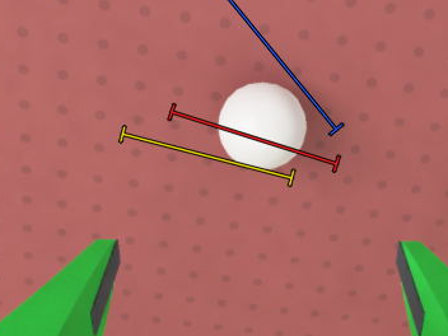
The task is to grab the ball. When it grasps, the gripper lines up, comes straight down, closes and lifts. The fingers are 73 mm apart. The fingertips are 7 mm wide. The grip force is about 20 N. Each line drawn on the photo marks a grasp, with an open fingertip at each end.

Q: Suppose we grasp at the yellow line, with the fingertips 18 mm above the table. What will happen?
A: A finger catches its edge, and pushes it aside.
